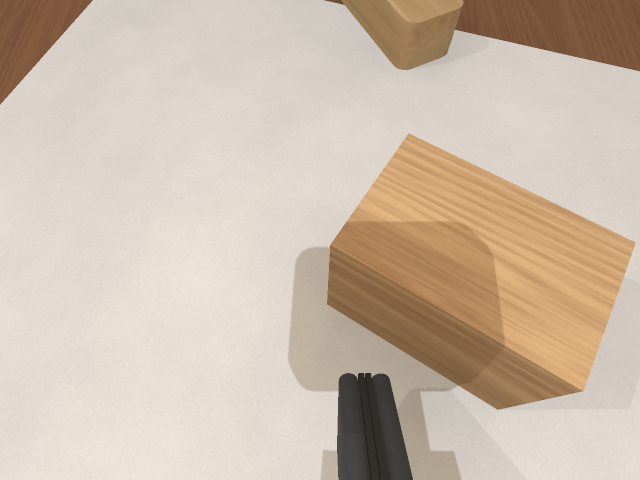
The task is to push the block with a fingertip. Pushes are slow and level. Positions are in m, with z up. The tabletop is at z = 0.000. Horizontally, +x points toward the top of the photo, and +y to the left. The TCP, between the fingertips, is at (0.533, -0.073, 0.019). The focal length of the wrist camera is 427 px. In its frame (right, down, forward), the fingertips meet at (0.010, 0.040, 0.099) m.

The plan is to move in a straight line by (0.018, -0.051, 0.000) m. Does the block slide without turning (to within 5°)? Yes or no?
No

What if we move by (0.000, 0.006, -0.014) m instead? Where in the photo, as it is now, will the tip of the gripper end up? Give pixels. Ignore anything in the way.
(335, 418)
